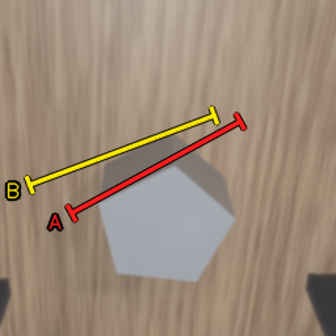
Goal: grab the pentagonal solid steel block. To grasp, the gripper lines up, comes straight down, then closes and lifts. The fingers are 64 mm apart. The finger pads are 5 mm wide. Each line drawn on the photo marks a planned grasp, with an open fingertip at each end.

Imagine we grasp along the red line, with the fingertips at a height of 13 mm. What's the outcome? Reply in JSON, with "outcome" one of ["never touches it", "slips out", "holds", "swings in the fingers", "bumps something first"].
{"outcome": "holds"}
